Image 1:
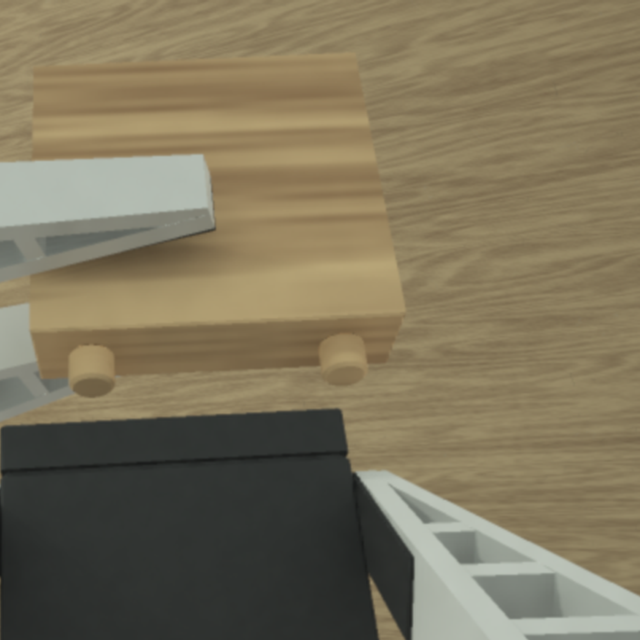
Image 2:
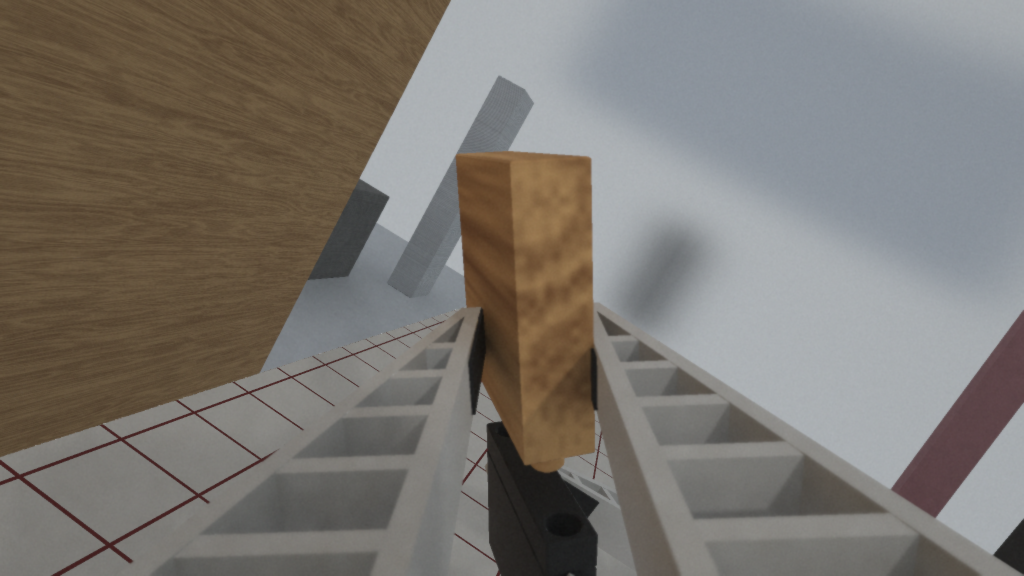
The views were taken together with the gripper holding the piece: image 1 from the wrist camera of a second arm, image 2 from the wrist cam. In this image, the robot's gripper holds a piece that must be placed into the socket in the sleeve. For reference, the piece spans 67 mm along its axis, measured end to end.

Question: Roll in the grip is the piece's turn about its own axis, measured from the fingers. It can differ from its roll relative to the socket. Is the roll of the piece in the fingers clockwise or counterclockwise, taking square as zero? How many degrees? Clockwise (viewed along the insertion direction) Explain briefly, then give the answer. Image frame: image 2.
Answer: Across its leading end, its midline runs from [508, 424] to [536, 419]
Square in the fingers, that would run from [508, 422] to [536, 421]
So it's rolled about 15° counterclockwise
So: counterclockwise, 15°
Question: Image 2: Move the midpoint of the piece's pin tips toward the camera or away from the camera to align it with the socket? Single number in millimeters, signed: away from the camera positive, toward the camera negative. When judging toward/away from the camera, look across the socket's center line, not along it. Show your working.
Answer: Image 2: leading end at [522, 422], socket at [533, 469]
Image 1: leading end at [219, 382], socket at [171, 431]
Let g be the gap along the axis, d the offset away from image 2's camera, and s the offset to the right in image 2
s ≈ -2.8 mm
In image 2 it looks 11.7 mm out along the axis: 0.84 g + 0.54 d + 0.01 s = 11.7
In image 1 it looks 8.5 mm across the axis (right is positive): 0.97 d - 0.24 s = 8.5
Solving: g = 8.8 mm, d = 8.1 mm
So: -8.1
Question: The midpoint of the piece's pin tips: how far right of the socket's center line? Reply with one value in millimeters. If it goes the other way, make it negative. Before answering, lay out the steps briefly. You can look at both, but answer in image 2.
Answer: Leading end at [522, 422], socket at [533, 469]
Gap along the axis ≈ 8.7 mm
Pushed straight in, it lands at [522, 452]
Its miss has a component of 10.9 px left
Scale that way ≈ 3.95 px/mm
Offset = 10.9 / 3.95 = 2.8 mm
So: -2.8
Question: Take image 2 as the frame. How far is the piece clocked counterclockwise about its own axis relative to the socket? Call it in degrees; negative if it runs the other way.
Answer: -1
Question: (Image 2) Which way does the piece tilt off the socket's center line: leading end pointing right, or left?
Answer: right
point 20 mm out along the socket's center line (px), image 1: [162, 325]
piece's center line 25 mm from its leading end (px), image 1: [208, 260]
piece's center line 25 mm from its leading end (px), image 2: [518, 329]
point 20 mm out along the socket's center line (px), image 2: [533, 395]
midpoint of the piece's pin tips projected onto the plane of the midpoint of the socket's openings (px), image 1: [223, 429]
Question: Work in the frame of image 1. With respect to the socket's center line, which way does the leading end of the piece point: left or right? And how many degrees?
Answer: left, 1°
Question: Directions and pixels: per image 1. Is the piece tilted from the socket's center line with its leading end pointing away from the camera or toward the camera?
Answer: toward
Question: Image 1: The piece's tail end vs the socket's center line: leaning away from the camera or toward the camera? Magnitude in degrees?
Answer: away, 2°
